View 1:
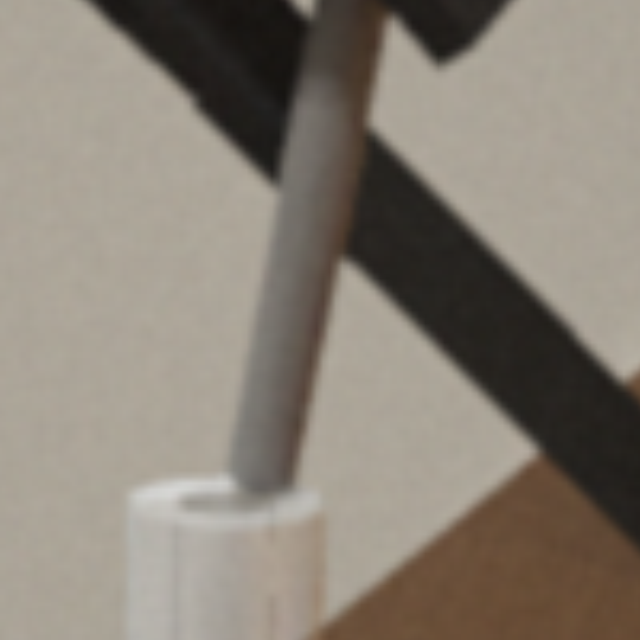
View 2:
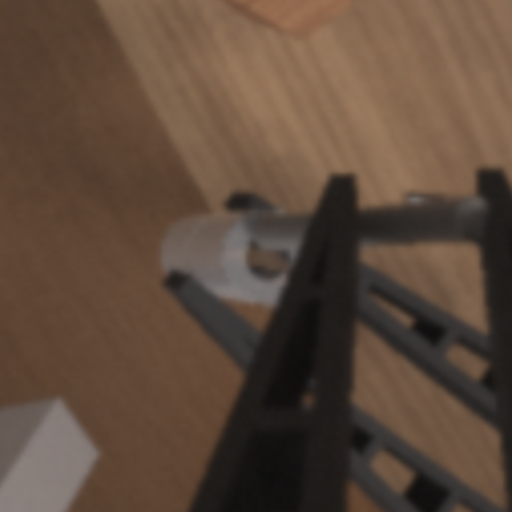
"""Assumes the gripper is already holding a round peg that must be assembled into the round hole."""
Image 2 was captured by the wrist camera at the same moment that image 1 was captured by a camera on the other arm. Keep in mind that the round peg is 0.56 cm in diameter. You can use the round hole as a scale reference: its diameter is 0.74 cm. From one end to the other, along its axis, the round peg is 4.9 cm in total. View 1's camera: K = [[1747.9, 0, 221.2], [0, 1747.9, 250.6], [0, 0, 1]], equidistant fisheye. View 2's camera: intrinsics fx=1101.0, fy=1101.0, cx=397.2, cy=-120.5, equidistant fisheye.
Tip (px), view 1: (259, 481)
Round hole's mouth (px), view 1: (225, 501)
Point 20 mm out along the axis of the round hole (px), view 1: (227, 243)
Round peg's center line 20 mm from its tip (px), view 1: (306, 240)
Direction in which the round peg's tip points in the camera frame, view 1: [-0.17, 0.94, 0.29]
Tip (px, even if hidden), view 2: (266, 232)
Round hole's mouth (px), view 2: (268, 256)
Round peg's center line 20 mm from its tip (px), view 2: (340, 228)
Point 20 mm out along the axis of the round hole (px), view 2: (310, 257)
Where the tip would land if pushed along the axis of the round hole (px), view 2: (264, 232)
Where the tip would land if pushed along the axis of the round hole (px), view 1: (259, 492)

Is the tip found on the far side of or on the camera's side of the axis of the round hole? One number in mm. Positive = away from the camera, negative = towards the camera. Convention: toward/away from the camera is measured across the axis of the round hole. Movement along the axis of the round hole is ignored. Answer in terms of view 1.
2.9

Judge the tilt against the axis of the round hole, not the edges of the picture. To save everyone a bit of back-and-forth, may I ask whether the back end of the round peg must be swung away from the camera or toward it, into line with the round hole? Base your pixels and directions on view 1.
Away

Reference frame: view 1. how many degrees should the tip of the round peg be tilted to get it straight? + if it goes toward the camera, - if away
+11°
